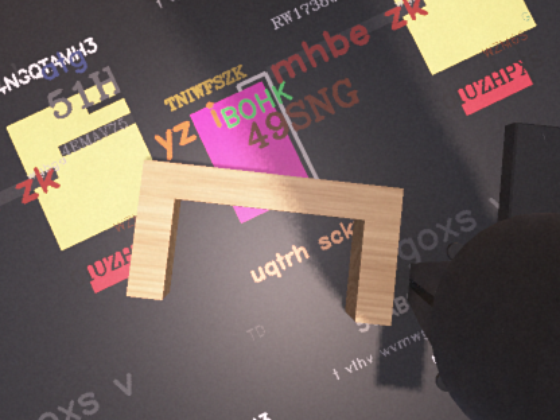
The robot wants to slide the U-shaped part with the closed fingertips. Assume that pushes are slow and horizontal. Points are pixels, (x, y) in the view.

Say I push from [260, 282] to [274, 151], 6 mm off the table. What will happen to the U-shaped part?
It slides along with almost no turn.
